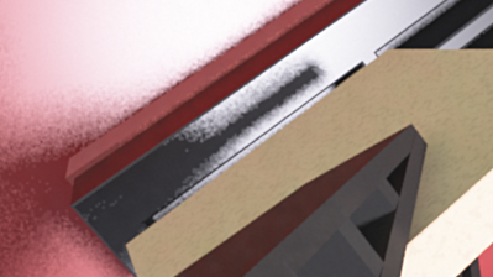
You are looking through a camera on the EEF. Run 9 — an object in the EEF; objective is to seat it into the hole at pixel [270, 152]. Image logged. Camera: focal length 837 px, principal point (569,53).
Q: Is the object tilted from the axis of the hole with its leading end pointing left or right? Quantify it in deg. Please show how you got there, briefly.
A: Leading end at (276,152)
50 mm back along its center line: (355,188)
If it were straight, that would be at (344,189)
The difference has a component of 11.3 px right
At about 7.04 px/mm, that's 11.3 / 7.04 = 1.6 mm
Its back end leans asin(1.6 / 50) = 2° that way, so its leading end points left
Answer: 2 deg left

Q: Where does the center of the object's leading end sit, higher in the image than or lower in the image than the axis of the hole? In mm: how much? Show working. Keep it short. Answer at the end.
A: Leading end at (276,152), hole at (270,152)
Gap along the axis ≈ 43.1 mm
Pushed straight in, it lands at (242,133)
Its miss has a component of 20.6 px toward the top of the picture
Scale that way ≈ 4.16 px/mm
Offset = 20.6 / 4.16 = 5.0 mm
Answer: 5.0 mm higher

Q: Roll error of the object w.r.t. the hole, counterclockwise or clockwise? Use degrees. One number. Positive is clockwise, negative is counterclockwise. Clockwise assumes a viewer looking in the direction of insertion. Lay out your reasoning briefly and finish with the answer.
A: Across its leading end, its midline runs from (137,257) to (395,61)
Matched to the hole, that would run from (137,257) to (395,61)
So it's rolled about 0°
Answer: 0
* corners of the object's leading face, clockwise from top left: (125,244), (387,49), (404,74), (149,270)
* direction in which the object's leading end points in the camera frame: [-0.52, 0.00, 0.85]
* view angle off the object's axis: 14 deg
